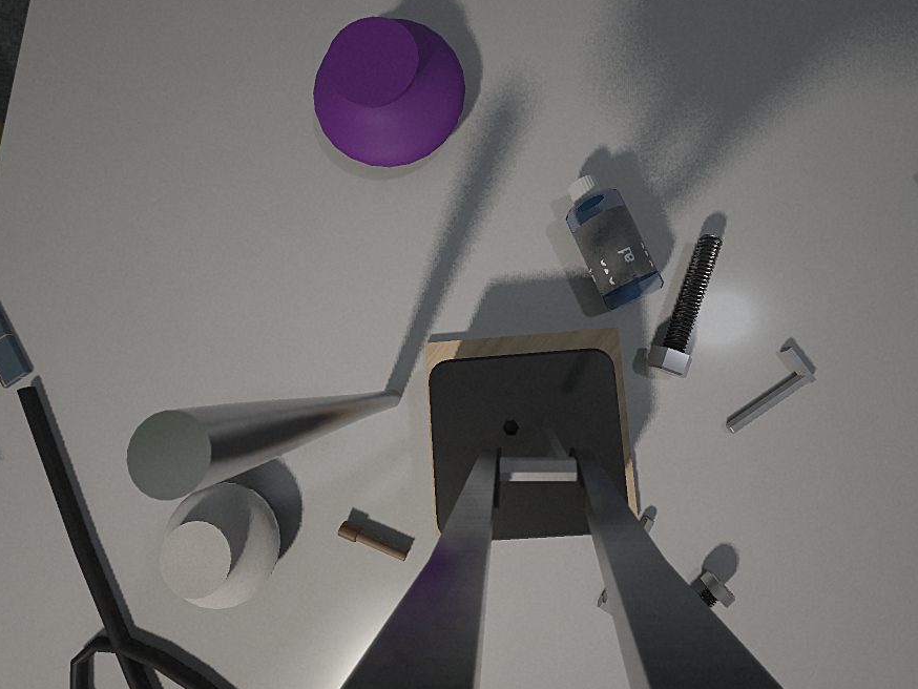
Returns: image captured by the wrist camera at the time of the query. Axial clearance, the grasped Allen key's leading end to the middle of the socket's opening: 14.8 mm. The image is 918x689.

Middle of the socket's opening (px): (510, 427)
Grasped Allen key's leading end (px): (548, 435)
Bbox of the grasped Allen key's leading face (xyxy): [540, 428, 555, 442]
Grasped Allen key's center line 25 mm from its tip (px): (554, 449)
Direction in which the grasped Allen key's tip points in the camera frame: [0.00, 0.09, 1.00]
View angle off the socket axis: 10 degrees
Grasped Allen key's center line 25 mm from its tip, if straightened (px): (550, 449)
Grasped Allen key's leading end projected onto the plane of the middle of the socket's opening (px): (547, 428)
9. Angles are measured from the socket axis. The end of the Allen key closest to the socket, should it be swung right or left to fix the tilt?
It should be swung right.
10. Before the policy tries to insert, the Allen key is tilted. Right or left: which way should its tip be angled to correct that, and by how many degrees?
Right, 3 degrees
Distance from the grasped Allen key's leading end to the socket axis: 15.9 mm
